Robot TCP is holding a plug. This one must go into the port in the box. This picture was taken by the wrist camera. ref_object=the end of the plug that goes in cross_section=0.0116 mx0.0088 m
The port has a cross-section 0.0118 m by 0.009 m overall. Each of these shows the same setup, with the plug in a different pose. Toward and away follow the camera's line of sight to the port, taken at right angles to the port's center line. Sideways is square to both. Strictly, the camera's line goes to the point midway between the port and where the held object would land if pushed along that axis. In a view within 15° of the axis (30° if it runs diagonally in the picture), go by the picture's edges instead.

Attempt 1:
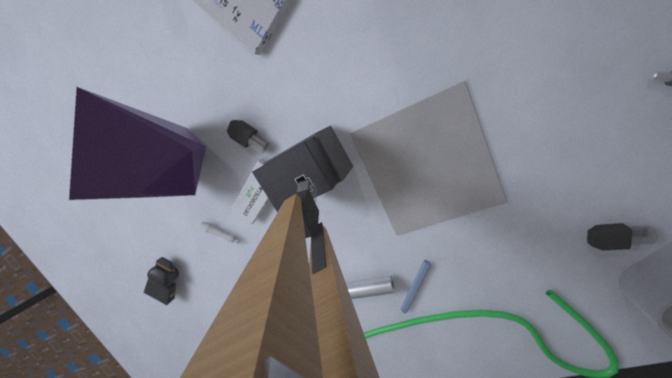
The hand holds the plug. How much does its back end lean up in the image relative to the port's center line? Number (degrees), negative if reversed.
-14

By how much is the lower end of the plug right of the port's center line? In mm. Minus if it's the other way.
9.2

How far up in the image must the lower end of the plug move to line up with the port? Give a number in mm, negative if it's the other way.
-4.4

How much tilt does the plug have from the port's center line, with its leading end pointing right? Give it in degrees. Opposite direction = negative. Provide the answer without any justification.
-13

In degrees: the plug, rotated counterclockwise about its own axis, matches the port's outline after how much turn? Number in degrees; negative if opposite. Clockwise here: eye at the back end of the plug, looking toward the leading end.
12
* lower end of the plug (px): x=307, y=188
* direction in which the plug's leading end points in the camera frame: [-0.01, -0.55, 0.83]
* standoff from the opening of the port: 17.6 mm

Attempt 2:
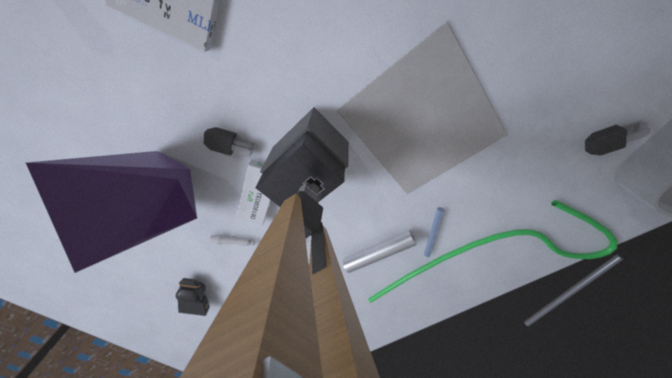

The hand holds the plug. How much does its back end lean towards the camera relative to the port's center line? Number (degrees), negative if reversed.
3

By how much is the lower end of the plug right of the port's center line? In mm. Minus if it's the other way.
-1.5

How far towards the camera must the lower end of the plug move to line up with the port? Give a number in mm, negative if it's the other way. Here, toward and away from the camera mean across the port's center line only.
-3.1

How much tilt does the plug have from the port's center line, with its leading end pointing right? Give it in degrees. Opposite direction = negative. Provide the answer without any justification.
2

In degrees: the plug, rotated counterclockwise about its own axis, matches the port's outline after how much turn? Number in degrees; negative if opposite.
-2
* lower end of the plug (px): x=310, y=190
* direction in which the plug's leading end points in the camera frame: [0.04, -0.51, 0.86]
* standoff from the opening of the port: 10.2 mm

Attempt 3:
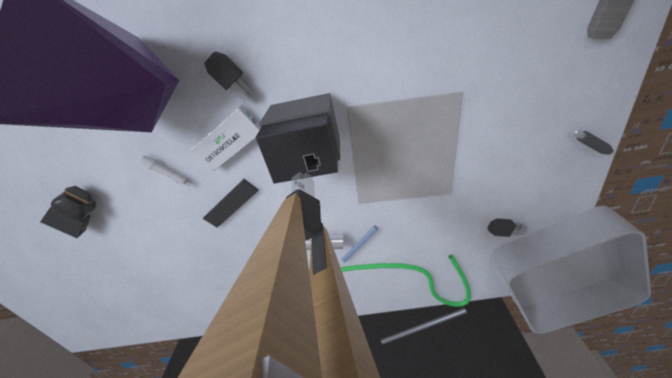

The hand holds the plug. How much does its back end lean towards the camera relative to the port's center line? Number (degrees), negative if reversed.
-15

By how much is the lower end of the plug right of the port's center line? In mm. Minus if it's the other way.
-3.0

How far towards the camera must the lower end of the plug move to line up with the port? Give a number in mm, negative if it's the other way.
-3.0

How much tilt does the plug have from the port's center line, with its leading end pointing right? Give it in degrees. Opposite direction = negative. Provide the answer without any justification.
-7

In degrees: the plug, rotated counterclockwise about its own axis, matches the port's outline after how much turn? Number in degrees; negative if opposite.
-32
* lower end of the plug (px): x=303, y=179
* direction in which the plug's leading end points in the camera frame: [-0.09, -0.76, 0.64]
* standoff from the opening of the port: 26.5 mm

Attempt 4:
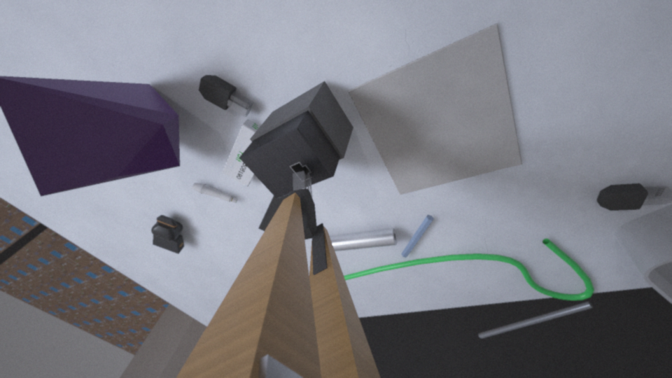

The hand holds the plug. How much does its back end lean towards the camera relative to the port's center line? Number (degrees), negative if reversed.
-2

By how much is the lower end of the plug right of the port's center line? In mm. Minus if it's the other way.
1.7

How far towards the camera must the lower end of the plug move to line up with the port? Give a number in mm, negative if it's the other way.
0.1

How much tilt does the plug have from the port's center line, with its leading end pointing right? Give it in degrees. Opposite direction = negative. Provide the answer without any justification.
-21

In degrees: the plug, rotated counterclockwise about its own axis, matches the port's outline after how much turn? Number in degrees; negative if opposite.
23
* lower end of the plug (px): x=300, y=178
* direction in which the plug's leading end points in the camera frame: [-0.13, -0.77, 0.62]
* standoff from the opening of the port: 4.8 mm

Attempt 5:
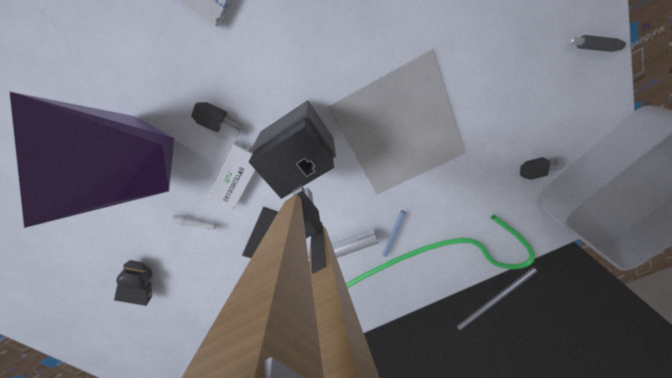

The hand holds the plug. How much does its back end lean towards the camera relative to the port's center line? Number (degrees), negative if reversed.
5

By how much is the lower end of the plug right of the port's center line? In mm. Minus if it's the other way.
-0.6

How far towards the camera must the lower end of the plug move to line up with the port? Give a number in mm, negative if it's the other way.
3.8

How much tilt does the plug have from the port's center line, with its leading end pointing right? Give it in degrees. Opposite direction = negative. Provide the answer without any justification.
-4

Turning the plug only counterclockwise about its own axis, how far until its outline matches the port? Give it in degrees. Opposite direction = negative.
0
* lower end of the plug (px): x=302, y=194
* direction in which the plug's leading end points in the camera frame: [-0.15, -0.42, 0.89]
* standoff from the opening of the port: 29.7 mm

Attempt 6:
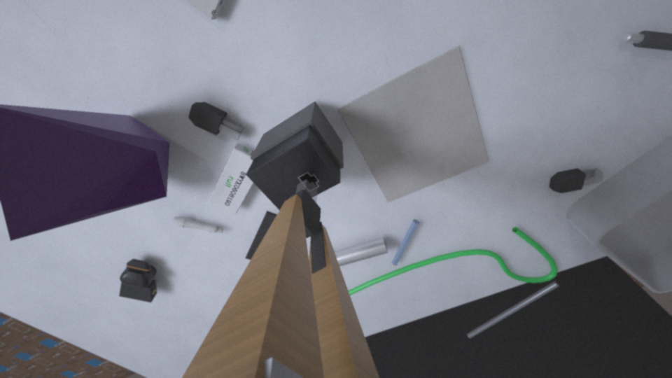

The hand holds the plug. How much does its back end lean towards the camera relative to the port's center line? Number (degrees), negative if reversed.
0

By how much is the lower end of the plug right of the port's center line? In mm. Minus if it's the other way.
0.0

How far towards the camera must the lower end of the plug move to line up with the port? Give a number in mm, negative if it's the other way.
0.0

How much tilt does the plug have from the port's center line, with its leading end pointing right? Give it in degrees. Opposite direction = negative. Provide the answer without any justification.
0

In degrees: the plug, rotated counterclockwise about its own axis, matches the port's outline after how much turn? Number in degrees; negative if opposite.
0
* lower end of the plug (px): x=307, y=188
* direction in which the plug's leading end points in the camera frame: [-0.01, -0.55, 0.83]
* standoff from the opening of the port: 7.4 mm

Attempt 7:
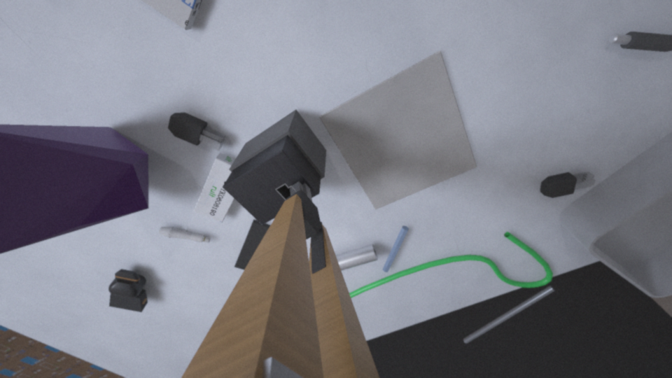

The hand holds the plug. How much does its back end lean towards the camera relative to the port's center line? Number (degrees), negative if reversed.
5

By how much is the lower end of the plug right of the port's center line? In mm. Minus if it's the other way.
7.5

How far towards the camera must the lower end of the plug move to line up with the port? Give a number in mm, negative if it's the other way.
-5.2

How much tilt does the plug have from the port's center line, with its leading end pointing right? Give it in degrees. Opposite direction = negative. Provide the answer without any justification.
-9

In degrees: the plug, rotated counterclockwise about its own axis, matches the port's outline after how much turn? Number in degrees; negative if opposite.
1
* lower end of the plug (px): x=300, y=190
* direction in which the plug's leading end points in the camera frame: [-0.19, -0.51, 0.84]
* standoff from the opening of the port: 1.2 mm

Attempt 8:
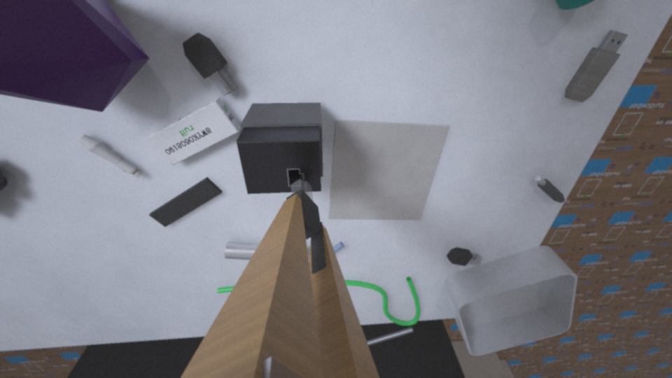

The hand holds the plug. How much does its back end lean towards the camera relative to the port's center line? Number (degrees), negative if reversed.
0

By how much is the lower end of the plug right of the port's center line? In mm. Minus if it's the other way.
5.0

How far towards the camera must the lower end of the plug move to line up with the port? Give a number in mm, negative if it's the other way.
2.6

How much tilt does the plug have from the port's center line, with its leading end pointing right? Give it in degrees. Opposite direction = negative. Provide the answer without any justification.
-4

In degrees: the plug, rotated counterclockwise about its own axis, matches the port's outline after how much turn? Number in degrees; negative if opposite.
-32
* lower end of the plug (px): x=301, y=187
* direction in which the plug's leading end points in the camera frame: [-0.15, -0.57, 0.81]
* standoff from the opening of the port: 6.6 mm
